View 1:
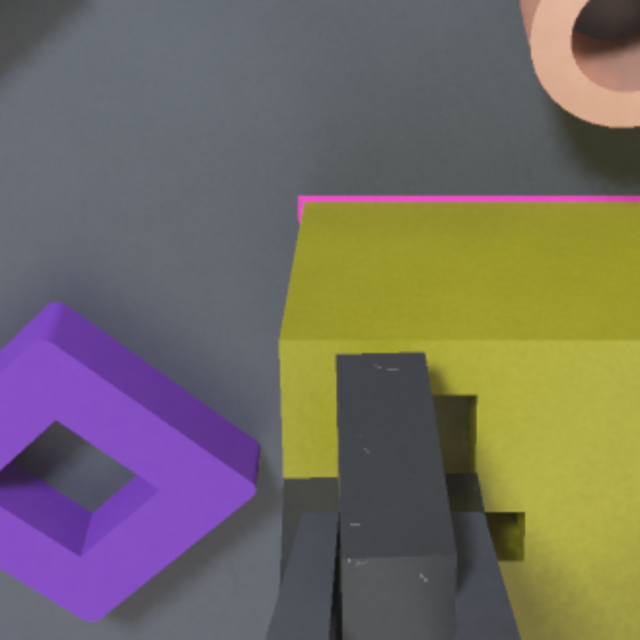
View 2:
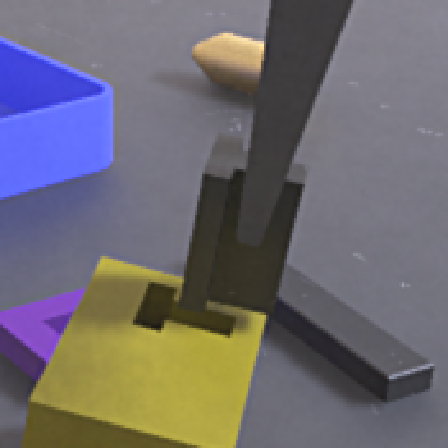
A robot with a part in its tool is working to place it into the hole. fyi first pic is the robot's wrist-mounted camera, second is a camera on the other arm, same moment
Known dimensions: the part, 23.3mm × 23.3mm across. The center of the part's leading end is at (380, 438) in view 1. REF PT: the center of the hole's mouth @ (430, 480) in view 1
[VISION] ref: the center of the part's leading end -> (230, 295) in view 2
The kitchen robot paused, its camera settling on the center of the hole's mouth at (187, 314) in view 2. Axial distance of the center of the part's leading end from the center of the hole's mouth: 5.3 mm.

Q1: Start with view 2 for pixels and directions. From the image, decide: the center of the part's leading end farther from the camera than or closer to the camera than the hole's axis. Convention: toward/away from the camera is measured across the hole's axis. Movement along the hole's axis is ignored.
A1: farther
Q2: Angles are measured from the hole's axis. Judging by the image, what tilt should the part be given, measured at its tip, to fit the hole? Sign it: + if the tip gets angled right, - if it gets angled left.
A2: -2°
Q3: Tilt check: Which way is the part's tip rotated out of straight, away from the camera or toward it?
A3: The tip is rotated 3° away from the camera.
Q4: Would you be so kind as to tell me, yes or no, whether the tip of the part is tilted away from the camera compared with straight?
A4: Yes
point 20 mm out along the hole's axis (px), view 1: (434, 580)
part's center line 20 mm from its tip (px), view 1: (389, 544)
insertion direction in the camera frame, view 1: [0.00, -0.34, 0.94]
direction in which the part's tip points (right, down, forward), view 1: [-0.05, -0.37, 0.93]
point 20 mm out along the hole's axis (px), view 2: (204, 244)
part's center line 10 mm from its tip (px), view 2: (237, 261)
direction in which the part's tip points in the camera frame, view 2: [-0.19, 0.76, 0.63]
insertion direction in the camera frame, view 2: [-0.23, 0.78, 0.58]
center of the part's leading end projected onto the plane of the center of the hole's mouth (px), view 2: (225, 313)
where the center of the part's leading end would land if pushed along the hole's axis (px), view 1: (381, 416)
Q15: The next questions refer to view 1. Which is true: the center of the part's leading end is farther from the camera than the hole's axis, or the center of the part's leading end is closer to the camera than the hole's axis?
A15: closer
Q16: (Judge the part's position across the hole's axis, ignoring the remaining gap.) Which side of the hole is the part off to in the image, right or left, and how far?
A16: Left, 5.9 mm
